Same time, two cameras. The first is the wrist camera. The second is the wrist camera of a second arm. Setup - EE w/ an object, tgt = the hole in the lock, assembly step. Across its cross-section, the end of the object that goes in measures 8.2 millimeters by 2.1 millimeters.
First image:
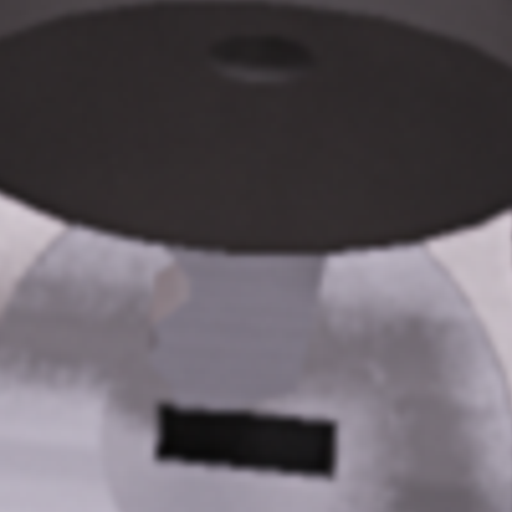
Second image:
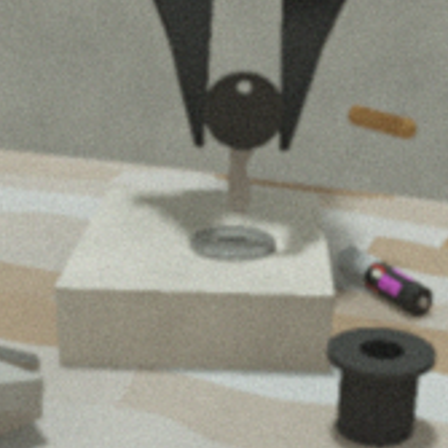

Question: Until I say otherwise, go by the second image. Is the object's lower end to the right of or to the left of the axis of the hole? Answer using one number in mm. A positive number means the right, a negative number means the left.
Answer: 2
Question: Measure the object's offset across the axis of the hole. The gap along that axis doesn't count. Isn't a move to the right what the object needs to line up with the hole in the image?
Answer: No
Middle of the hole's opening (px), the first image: [246, 440]
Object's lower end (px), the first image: [203, 383]
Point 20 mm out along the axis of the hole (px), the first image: [275, 294]
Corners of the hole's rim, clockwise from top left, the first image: [157, 401], [337, 419], [336, 481], [153, 462]
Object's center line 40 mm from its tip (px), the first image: [261, 14]
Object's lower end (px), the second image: [241, 214]
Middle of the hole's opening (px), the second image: [232, 238]
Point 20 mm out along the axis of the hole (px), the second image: [234, 176]
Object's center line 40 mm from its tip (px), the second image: [244, 86]
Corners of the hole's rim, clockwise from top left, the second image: [218, 236], [247, 237], [246, 240], [218, 239]
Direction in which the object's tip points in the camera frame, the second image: [-0.03, 0.93, 0.38]
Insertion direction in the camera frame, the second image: [-0.03, 0.93, 0.38]
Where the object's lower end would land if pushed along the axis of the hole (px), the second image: [240, 238]
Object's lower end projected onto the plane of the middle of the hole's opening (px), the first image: [195, 436]
